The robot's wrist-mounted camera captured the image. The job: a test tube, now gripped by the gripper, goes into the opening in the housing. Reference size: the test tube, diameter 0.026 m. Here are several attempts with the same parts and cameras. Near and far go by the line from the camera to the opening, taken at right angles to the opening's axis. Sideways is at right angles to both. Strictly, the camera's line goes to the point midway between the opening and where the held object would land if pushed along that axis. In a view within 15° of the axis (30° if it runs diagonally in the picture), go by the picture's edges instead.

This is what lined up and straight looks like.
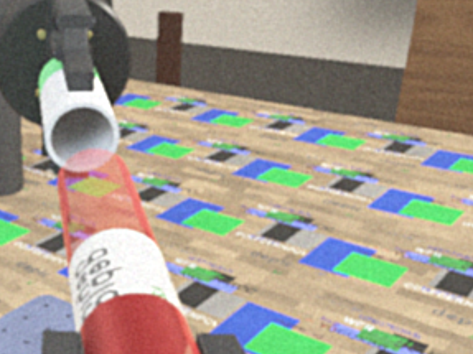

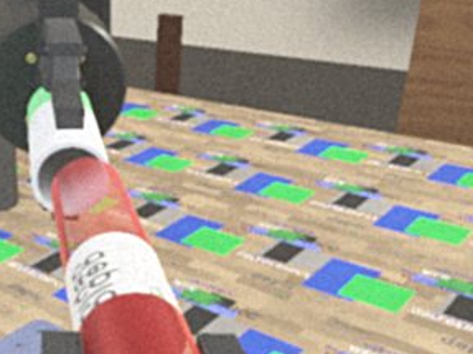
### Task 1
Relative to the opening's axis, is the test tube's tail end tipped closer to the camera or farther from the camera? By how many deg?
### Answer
closer, 2°

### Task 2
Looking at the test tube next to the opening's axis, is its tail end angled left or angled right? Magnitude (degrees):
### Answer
right, 2°

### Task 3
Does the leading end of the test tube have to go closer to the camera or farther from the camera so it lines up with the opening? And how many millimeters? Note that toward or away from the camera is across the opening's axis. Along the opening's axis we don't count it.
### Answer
farther, 2.4 mm

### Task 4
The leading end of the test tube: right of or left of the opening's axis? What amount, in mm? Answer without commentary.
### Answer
right, 4.7 mm

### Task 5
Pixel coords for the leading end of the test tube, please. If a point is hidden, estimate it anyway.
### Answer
(86, 191)

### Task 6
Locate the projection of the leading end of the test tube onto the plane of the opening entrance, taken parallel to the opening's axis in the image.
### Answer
(82, 171)

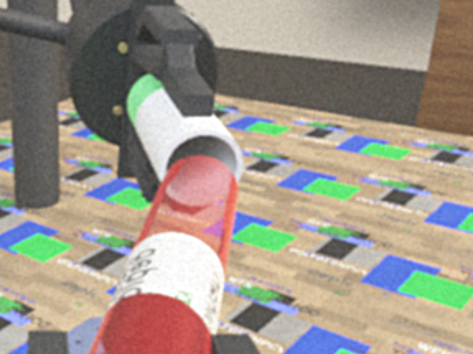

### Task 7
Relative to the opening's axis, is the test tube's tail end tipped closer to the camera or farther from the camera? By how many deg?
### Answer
closer, 11°

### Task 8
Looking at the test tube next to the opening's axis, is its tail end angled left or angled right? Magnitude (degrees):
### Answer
left, 15°

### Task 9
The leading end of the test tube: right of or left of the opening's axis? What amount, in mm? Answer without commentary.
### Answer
left, 4.5 mm

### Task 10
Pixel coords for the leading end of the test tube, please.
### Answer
(199, 190)

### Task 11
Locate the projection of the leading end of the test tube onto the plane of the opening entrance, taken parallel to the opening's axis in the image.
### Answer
(186, 168)

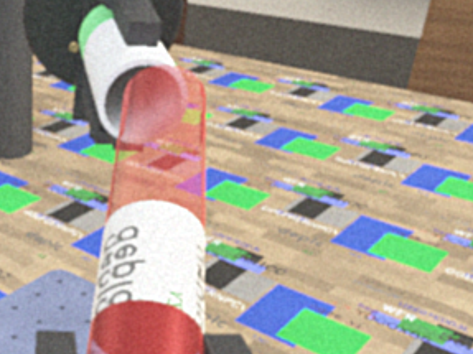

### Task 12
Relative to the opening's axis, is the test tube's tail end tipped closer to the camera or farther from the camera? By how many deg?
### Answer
farther, 9°

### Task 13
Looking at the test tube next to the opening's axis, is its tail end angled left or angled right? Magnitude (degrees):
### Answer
left, 17°

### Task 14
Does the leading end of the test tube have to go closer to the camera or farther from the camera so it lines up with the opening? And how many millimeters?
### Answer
farther, 2.7 mm

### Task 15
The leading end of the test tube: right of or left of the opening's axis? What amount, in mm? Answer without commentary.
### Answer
right, 7.0 mm

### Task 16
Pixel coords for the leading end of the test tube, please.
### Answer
(164, 97)

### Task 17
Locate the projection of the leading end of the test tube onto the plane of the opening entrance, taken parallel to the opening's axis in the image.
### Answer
(158, 86)

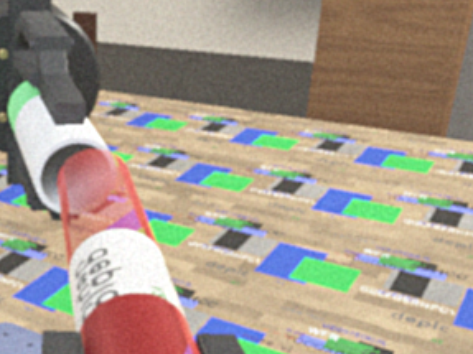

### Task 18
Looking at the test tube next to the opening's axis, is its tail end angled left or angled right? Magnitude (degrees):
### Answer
left, 6°

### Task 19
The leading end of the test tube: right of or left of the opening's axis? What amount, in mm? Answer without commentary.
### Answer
right, 4.6 mm

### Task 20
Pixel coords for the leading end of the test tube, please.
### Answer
(93, 182)

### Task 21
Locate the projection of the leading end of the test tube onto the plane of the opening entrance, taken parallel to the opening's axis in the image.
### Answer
(87, 171)
